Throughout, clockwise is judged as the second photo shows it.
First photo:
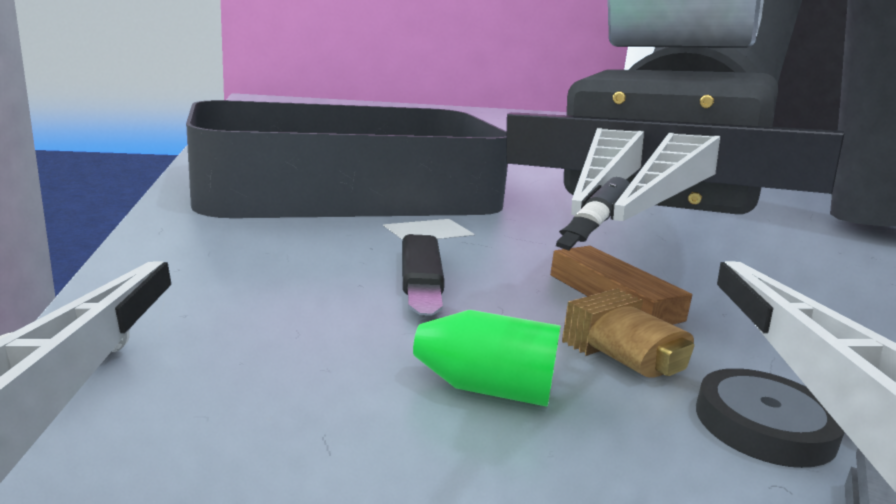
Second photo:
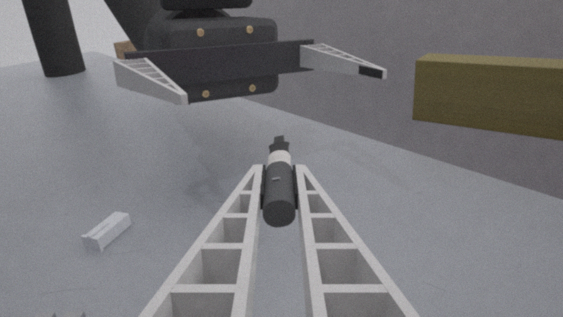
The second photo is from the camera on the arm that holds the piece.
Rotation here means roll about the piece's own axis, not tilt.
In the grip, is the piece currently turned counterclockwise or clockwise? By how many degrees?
Counterclockwise, 11 deg
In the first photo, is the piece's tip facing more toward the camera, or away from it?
Toward
